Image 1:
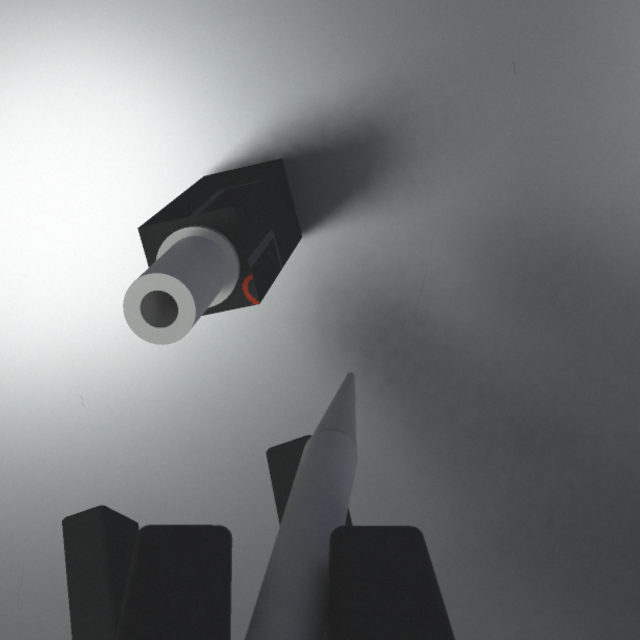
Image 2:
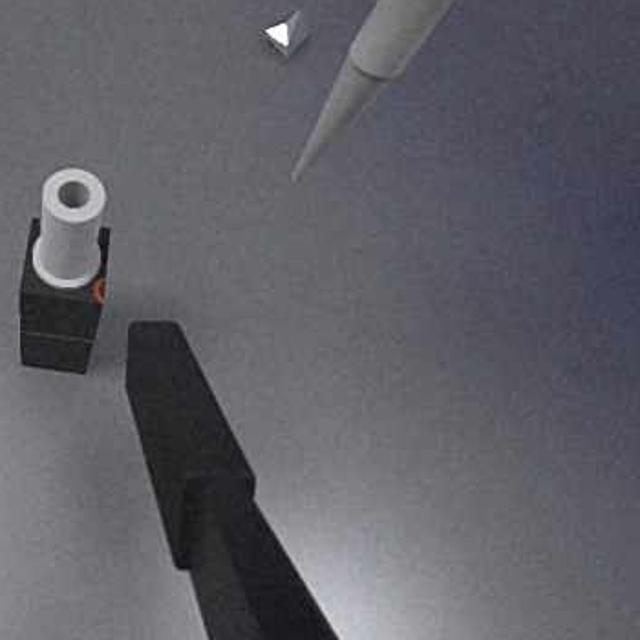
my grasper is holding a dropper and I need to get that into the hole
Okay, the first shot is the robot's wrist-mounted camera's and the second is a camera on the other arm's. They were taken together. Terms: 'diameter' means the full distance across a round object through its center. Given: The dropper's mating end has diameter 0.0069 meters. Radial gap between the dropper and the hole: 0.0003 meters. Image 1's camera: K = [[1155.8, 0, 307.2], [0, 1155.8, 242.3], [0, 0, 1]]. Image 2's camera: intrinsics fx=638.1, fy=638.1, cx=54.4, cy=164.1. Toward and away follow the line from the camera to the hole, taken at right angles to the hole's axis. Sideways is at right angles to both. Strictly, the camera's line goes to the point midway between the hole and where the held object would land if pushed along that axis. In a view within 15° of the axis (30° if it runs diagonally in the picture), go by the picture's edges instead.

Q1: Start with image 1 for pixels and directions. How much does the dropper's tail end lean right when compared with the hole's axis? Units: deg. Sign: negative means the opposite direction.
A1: 1
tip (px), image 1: (350, 376)
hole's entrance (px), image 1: (159, 309)
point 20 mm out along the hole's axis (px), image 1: (128, 342)
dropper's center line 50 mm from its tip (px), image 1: (313, 523)
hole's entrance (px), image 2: (73, 194)
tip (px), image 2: (295, 178)
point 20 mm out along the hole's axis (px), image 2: (80, 142)
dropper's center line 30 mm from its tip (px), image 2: (374, 60)
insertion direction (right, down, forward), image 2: [-0.04, 0.57, 0.82]
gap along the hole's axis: 30.7 mm
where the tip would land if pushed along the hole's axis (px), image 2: (246, 256)
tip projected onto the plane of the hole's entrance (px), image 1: (368, 319)
